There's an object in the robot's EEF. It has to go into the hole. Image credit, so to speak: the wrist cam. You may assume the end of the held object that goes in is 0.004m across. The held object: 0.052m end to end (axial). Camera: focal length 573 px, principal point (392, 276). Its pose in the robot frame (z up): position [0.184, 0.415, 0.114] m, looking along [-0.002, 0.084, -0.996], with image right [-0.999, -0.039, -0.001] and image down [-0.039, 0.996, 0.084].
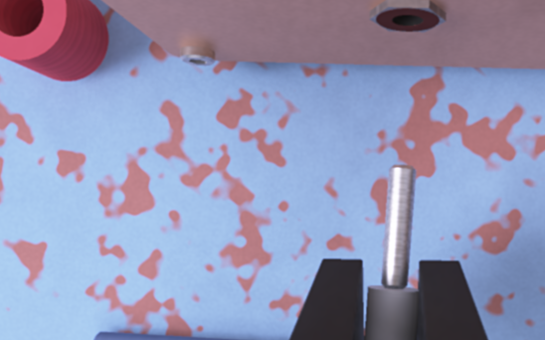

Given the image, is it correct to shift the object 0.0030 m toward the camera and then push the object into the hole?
Not yet. Swing the object's back end 3° right, pivoting on its tip. Then make that move, and push it straight in.
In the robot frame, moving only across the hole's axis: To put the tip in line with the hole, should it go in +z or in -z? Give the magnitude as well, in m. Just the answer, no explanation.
+z, 0.0030 m
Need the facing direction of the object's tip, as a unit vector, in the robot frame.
[-0.03, -1.00, 0.00]
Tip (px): (403, 165)
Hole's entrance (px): (407, 20)
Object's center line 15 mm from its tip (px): (395, 268)
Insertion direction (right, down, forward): [0.03, -1.00, -0.08]
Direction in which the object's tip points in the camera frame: [0.07, -0.99, -0.08]
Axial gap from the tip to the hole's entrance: 0.0194 m
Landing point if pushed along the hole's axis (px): (406, 28)
